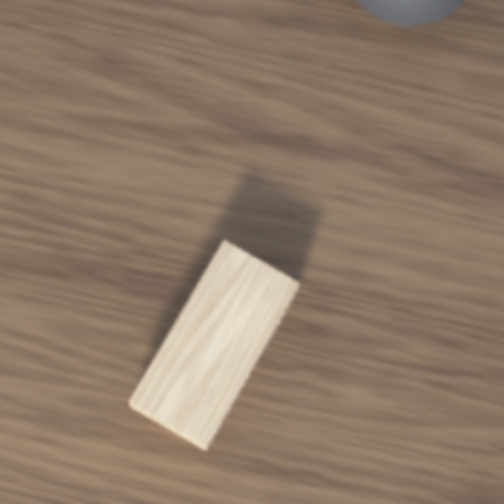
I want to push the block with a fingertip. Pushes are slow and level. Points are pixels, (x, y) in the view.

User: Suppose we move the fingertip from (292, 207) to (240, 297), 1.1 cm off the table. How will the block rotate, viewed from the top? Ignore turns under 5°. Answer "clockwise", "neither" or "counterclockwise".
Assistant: neither
